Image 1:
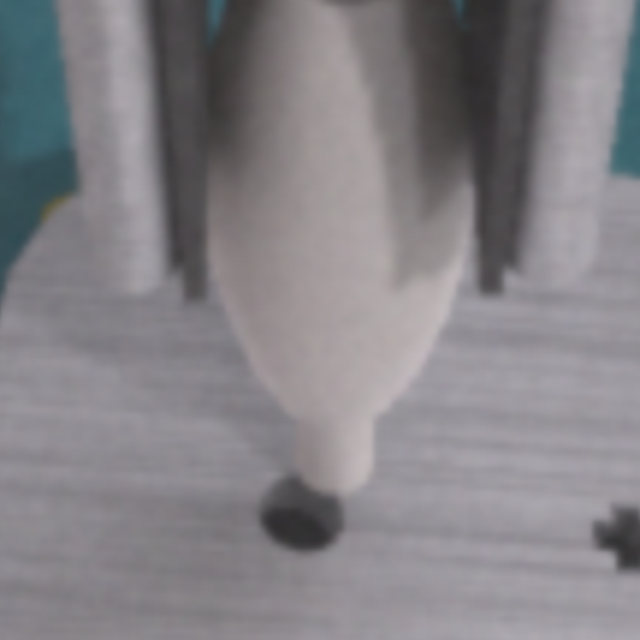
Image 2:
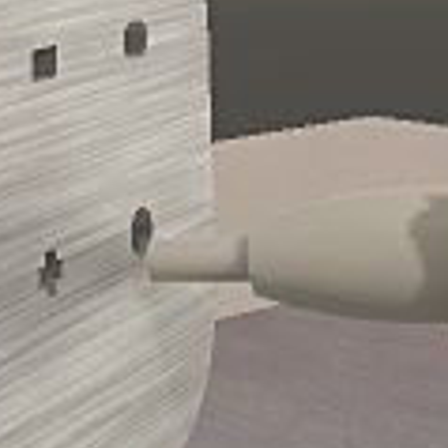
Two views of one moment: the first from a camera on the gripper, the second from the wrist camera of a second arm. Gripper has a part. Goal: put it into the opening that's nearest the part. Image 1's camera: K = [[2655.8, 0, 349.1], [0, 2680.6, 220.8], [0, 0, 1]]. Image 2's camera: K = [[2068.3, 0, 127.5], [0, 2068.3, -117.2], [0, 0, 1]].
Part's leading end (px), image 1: [334, 461]
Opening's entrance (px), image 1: [301, 513]
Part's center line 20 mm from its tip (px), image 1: [336, 293]
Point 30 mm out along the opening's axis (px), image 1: [401, 236]
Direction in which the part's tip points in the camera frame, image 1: [-0.01, 0.55, 0.84]
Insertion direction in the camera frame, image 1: [-0.19, 0.58, 0.79]
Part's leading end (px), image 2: [152, 260]
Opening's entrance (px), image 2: [141, 232]
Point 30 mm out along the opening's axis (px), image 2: [400, 249]
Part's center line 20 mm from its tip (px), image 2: [332, 257]
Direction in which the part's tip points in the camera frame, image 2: [-0.96, 0.07, 0.26]
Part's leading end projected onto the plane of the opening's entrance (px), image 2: [135, 259]
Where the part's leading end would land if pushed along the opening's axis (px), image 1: [328, 478]
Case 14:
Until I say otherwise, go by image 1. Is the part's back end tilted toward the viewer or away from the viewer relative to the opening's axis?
Toward
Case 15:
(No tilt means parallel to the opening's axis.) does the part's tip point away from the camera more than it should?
yes
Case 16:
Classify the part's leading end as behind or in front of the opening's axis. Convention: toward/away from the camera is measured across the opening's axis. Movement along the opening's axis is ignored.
Behind
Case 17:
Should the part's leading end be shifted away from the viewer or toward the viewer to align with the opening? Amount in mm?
3 mm toward
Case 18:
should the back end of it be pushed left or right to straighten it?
right
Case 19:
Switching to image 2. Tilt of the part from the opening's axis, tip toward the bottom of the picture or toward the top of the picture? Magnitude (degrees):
5° down
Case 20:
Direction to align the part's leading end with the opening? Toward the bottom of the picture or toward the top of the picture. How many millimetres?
3 mm up
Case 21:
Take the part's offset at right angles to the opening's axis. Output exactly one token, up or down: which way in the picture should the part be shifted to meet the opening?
up
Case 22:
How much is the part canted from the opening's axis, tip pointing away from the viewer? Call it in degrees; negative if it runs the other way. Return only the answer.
-10
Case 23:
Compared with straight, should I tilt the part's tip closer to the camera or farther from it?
Farther from the camera.
